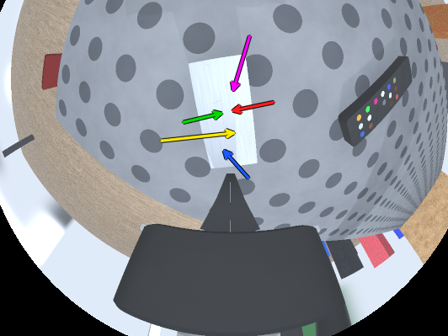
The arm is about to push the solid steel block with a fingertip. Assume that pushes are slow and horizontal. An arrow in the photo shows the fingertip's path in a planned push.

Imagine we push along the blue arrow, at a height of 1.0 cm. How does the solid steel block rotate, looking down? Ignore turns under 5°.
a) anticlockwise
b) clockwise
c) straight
b
